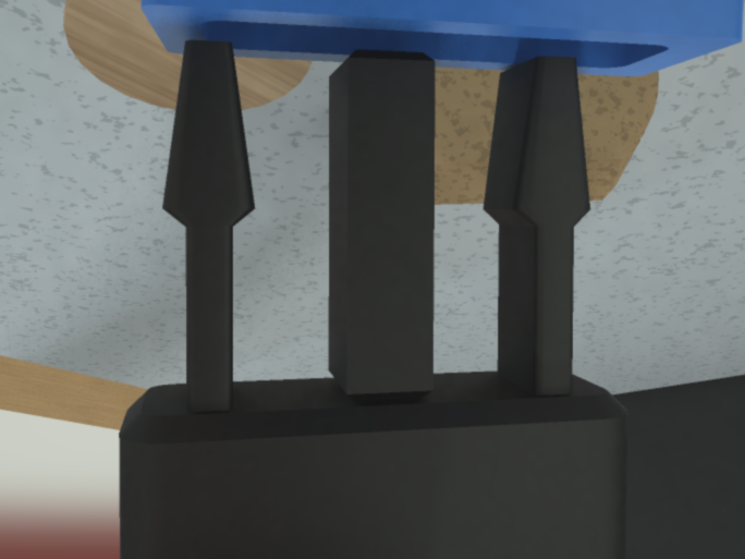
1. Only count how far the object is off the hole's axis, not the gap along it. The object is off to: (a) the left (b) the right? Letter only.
a

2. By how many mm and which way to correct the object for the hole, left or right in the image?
2.8 mm right

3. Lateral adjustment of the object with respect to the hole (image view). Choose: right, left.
Right

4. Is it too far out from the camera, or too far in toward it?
Too far out from the camera, 1.7 mm.

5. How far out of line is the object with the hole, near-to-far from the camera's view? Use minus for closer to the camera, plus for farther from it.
+1.7 mm

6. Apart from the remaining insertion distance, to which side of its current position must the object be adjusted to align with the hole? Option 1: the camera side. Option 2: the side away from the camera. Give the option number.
1
